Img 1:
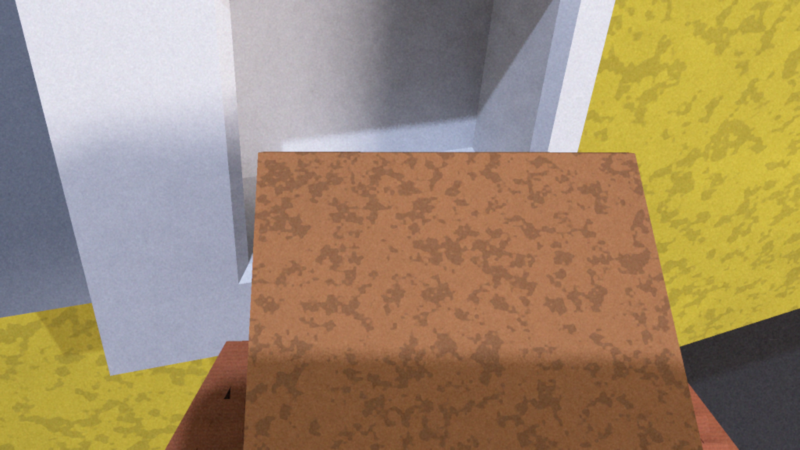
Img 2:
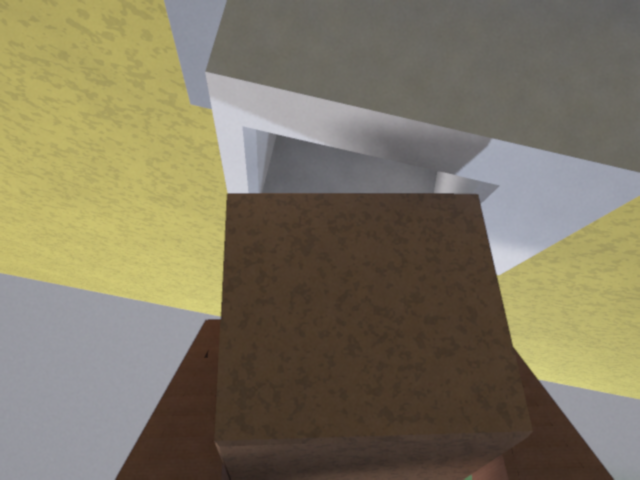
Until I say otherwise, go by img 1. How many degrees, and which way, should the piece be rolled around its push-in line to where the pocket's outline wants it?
3° clockwise.

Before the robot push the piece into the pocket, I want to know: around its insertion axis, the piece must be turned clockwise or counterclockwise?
Clockwise

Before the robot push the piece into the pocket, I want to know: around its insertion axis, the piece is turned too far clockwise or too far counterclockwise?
Too far counterclockwise

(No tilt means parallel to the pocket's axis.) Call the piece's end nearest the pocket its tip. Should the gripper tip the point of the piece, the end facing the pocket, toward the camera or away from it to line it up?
Away from it

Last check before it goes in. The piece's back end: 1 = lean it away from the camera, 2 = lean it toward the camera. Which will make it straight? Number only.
2

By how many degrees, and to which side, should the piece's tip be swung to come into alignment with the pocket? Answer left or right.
18 degrees, left

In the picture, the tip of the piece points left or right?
right

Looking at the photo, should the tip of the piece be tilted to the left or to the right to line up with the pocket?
To the left.

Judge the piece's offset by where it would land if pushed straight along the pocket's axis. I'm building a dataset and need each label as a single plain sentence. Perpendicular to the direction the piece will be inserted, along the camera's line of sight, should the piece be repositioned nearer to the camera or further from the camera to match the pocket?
It should be repositioned nearer to the camera.

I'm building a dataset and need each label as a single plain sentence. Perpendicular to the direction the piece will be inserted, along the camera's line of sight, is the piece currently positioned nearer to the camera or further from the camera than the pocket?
It is positioned further from the camera.
